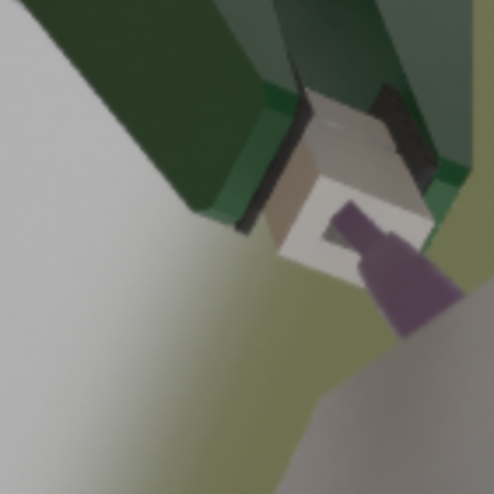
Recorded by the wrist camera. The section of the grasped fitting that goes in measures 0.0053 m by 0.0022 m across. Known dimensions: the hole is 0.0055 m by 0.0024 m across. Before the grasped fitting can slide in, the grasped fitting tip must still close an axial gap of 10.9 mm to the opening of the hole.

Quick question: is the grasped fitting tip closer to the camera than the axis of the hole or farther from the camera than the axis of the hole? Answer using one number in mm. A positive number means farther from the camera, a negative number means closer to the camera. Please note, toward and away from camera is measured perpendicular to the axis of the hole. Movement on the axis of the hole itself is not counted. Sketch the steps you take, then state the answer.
Tip at (363,231), hole at (357,238)
Gap along the axis ≈ 10.9 mm
Pushed straight in, it lands at (338,174)
Its miss has a component of 65.5 px closer to the camera
Scale that way ≈ 11.1 px/mm
Offset = 65.5 / 11.1 = 5.9 mm
=> -5.9
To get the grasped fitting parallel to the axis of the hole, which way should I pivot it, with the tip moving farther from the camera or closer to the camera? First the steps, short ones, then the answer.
Tip at (363,231)
20 mm back along its center line: (433,310)
If it were straight, that would be at (418,355)
The difference has a component of 33.9 px closer to the camera
At about 13.01 px/mm, that's 33.9 / 13.01 = 2.6 mm
Its tail end leans asin(2.6 / 20) = 7° that way, so its tip points farther from the camera
=> Closer
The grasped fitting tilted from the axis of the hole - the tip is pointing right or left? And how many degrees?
Left, 6°
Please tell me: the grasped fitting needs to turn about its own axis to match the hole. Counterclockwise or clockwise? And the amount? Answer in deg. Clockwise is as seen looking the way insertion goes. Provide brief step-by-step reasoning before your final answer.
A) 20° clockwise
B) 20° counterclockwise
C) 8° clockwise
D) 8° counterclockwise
Across its tip, its midline runs from (353,241) to (373,220)
Matched to the hole, that would run from (357,244) to (369,218)
So it's rolled about 20° clockwise
=> B
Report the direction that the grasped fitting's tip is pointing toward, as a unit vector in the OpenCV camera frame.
[-0.34, -0.25, 0.91]
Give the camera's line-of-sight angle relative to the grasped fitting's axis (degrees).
20°
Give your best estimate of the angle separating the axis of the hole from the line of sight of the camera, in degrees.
27°
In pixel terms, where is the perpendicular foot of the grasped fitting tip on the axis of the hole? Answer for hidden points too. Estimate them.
(382,297)
